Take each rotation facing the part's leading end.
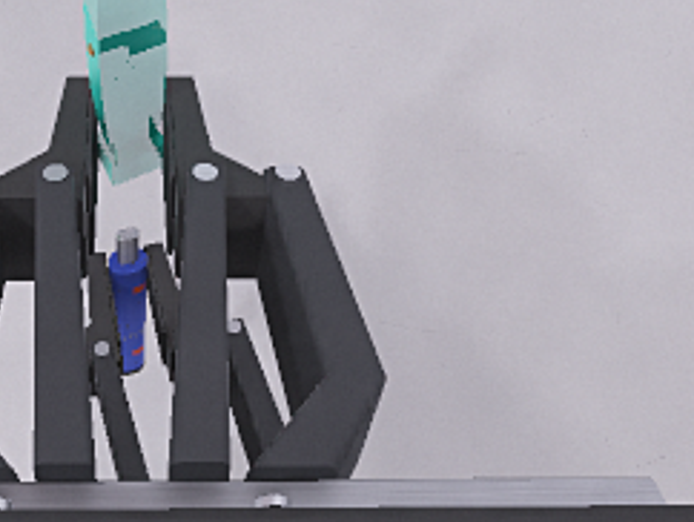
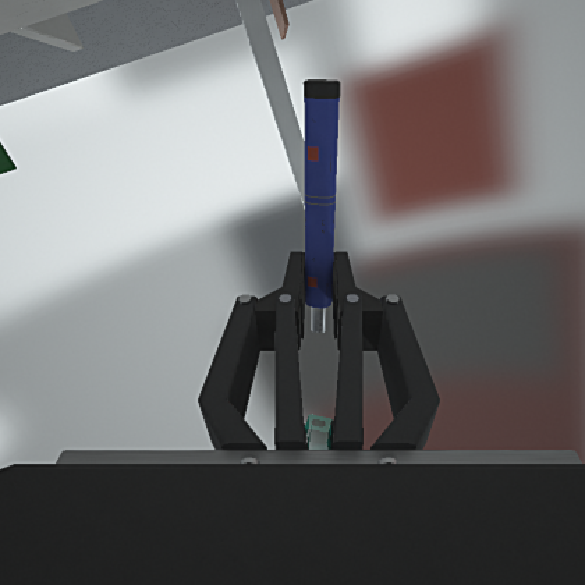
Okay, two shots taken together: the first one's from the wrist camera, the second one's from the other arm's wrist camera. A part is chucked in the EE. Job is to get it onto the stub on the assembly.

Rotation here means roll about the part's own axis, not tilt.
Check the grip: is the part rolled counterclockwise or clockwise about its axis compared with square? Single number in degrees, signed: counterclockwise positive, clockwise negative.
-24
